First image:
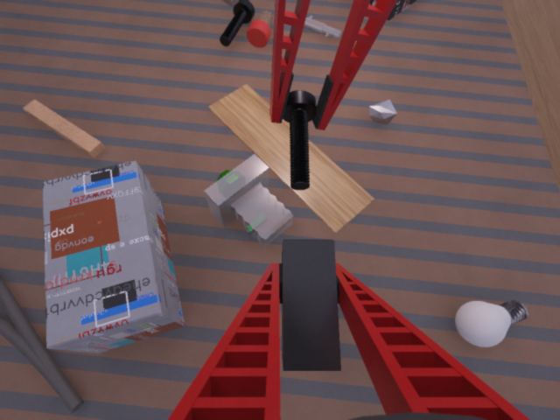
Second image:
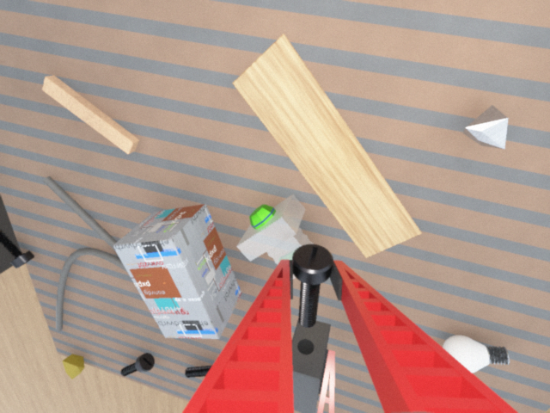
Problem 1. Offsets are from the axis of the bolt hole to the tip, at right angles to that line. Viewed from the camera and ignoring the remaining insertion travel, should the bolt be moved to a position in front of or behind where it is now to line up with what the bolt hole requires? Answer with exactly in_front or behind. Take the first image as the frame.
behind
